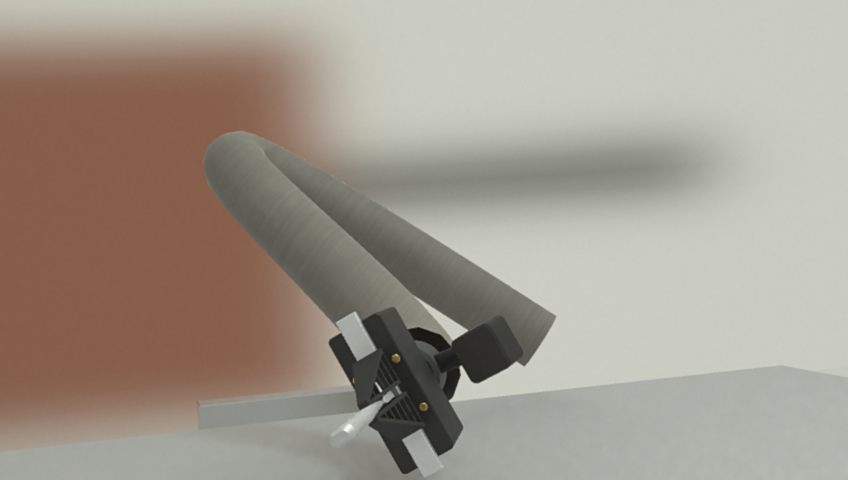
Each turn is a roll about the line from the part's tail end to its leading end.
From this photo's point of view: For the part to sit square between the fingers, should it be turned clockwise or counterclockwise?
Clockwise
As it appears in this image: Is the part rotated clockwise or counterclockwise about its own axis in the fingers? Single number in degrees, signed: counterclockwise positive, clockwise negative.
5.1
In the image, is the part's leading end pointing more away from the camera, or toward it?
Toward
